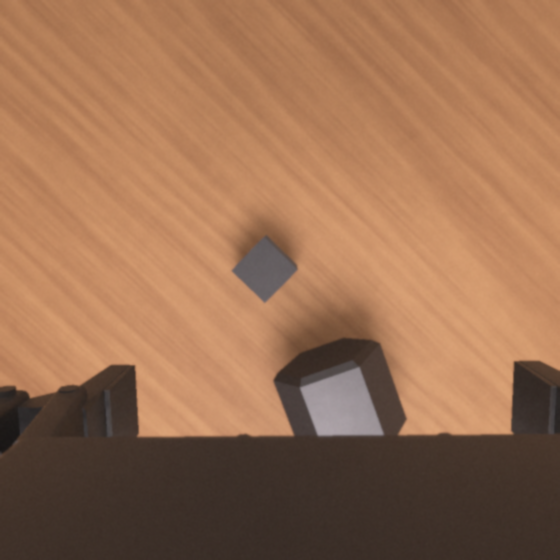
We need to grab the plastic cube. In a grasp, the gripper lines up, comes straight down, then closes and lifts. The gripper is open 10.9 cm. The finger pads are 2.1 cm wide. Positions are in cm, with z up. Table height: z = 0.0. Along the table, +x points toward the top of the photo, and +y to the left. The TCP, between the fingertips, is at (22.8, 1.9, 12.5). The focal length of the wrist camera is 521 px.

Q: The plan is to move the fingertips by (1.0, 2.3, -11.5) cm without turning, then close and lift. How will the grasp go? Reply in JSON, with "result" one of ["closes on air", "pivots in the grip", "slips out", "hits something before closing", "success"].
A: {"result": "slips out"}
